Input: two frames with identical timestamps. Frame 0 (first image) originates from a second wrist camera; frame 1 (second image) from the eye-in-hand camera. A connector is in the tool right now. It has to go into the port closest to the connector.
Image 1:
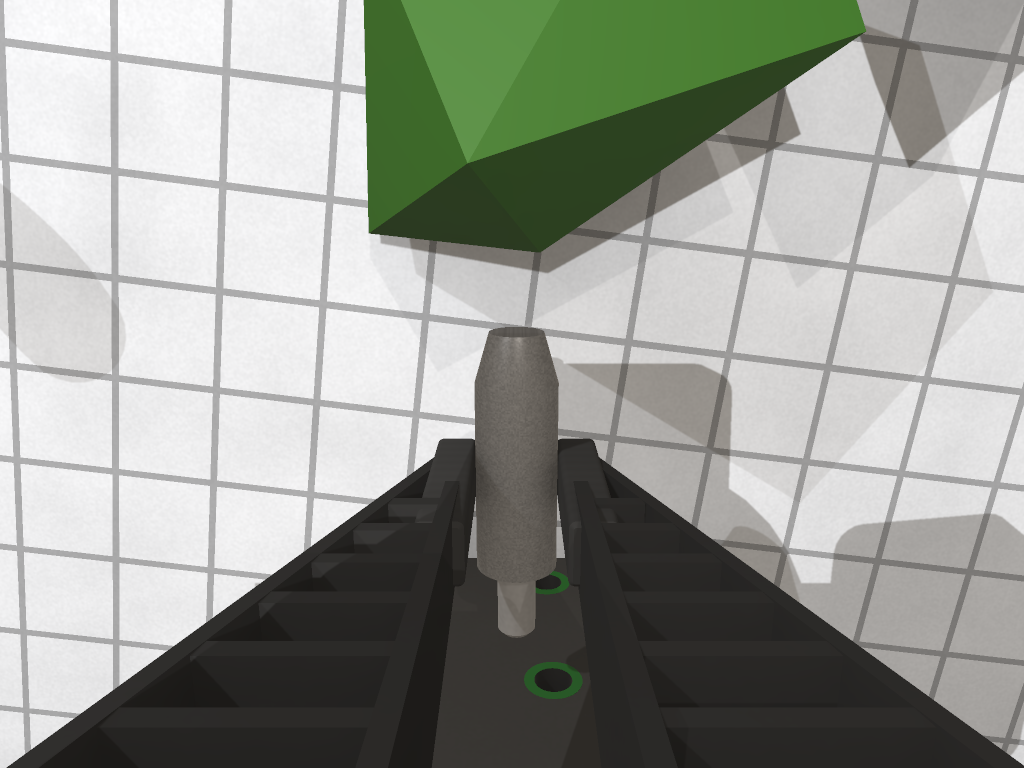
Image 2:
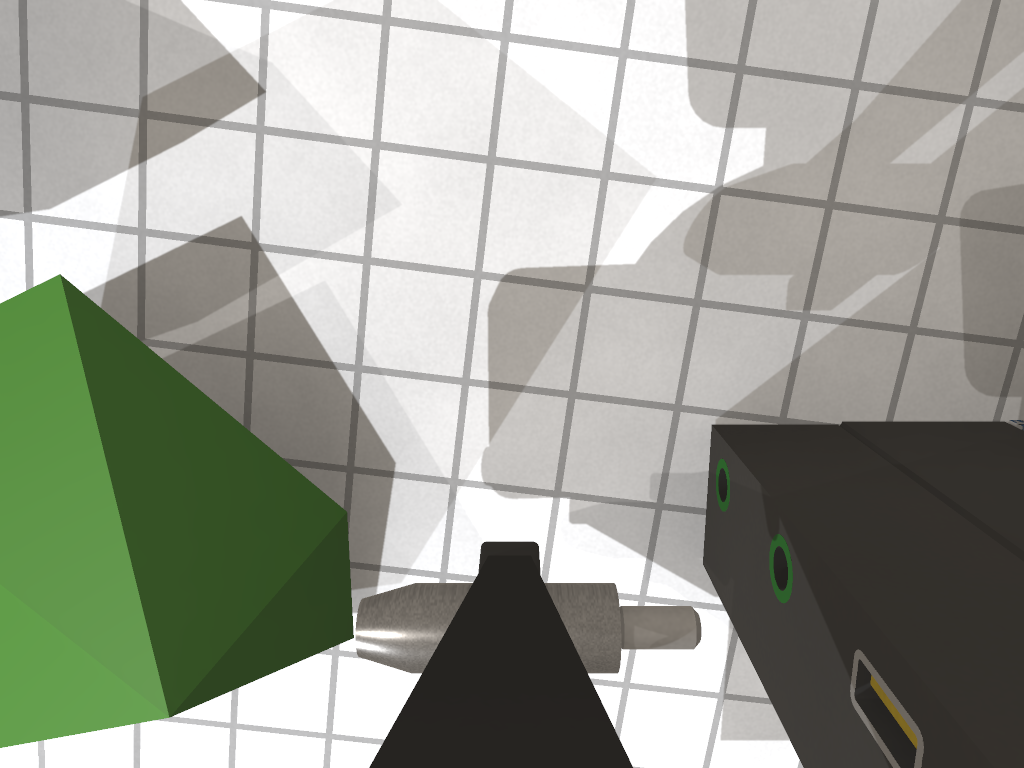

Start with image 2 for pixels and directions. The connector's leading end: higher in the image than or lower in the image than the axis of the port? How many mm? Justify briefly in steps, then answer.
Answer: Tip at x=698, y=627, port at x=780, y=568
Gap along the axis ≈ 12.3 mm
Pushed straight in, it lands at x=790, y=627
Its miss has a component of 59.4 px toward the bottom of the picture
Scale that way ≈ 7.7 px/mm
Offset = 59.4 / 7.7 = 7.7 mm
Final answer: lower, 7.7 mm
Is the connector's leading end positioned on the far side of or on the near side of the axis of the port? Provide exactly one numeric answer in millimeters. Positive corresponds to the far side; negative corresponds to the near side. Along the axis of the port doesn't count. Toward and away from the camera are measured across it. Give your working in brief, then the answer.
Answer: Image 2: tip at x=698, y=627, port at x=780, y=568
Image 1: tip at x=516, y=630, port at x=553, y=679
Let g be the gap along the axis, d the offset away from image 2's camera, and s the offset downward in image 2
s ≈ 7.7 mm
In image 2 it looks 11.1 mm out along the axis: 0.95 g + 0.32 d - 0.01 s = 11.1
In image 1 it looks -5.5 mm across the axis (right is positive): -0.55 d - 0.84 s = -5.5
Solving: g = 12.4 mm, d = -1.8 mm
Final answer: -1.8
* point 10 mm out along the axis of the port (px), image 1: x=554, y=624
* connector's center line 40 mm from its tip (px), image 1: x=516, y=367
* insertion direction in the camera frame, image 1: [0.00, 0.97, 0.25]
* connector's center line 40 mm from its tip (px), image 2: x=397, y=627
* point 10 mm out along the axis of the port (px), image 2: x=708, y=568
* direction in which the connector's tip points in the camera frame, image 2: [1.00, 0.00, 0.00]
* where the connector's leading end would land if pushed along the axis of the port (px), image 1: x=516, y=702
